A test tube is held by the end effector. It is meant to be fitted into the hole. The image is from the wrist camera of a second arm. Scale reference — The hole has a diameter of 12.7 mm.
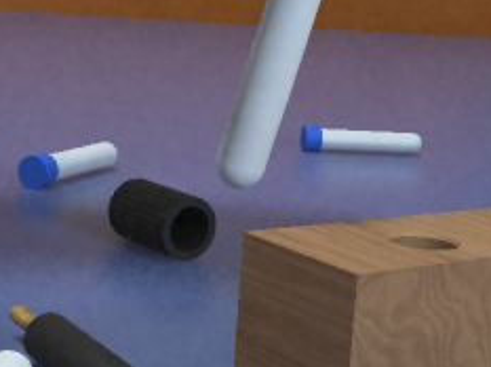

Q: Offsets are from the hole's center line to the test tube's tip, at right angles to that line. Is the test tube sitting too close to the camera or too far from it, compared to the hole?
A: Too far

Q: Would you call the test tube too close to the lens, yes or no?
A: No

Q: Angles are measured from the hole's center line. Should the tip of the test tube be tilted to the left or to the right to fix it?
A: The tip should be tilted to the right.

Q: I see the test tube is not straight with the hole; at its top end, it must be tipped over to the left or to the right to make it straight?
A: It must be tipped to the left.
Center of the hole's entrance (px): (423, 240)
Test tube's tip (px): (233, 186)
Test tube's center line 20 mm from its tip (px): (264, 91)
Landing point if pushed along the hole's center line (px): (231, 207)
